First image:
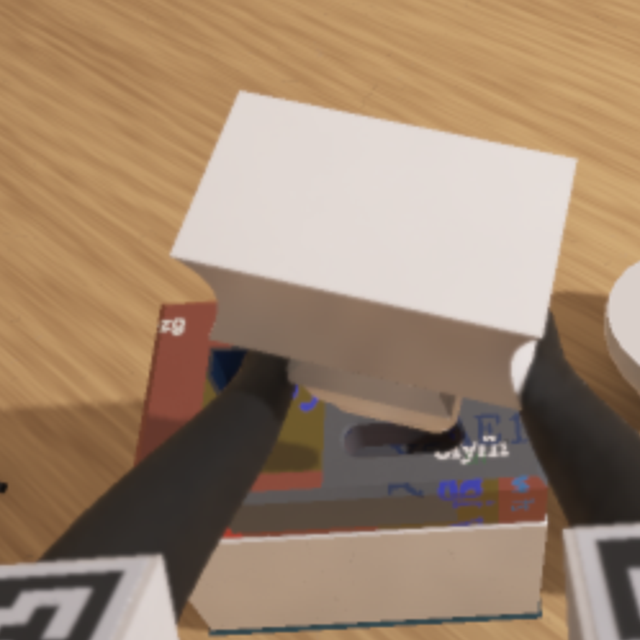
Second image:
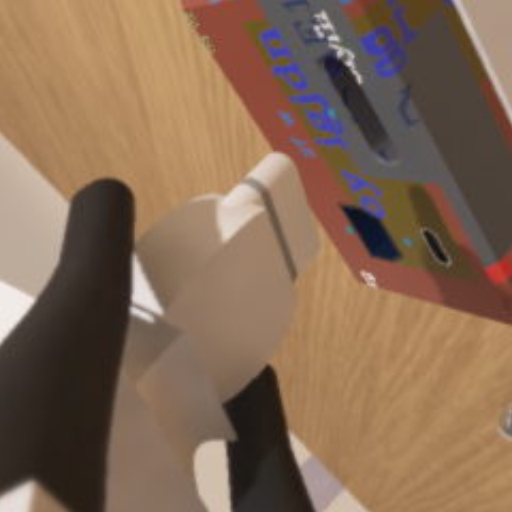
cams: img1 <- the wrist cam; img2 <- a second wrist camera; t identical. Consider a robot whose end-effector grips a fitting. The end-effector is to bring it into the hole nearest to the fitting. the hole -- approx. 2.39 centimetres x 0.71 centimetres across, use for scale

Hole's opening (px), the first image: (402, 436)
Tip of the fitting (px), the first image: (393, 408)
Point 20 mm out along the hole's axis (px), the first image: (394, 386)
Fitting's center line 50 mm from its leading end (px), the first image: (385, 279)
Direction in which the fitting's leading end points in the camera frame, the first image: [-0.02, 0.49, 0.87]
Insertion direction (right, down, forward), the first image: [0.04, 0.62, 0.79]
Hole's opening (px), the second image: (359, 113)
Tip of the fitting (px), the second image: (296, 203)
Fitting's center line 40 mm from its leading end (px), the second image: (135, 378)
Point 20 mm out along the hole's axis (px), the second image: (286, 186)
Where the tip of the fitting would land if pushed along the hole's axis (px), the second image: (384, 112)
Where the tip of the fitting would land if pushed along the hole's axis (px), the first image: (403, 465)

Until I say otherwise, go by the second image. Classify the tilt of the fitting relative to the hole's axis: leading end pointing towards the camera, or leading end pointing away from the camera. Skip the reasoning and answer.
Away

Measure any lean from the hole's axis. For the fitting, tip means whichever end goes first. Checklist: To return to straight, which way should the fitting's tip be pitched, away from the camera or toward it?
The tip should be pitched 9.1° toward the camera.

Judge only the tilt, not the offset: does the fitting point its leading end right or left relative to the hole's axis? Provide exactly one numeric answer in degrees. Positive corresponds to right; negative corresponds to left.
-1.3

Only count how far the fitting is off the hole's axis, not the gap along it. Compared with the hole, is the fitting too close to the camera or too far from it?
Too close

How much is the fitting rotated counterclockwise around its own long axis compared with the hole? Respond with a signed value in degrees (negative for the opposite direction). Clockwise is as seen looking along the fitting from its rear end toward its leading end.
-15.3

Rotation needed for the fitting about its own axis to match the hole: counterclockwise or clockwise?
Counterclockwise

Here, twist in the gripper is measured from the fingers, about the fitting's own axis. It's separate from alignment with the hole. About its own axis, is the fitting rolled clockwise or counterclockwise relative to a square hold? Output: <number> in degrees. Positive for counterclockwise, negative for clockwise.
-15.8
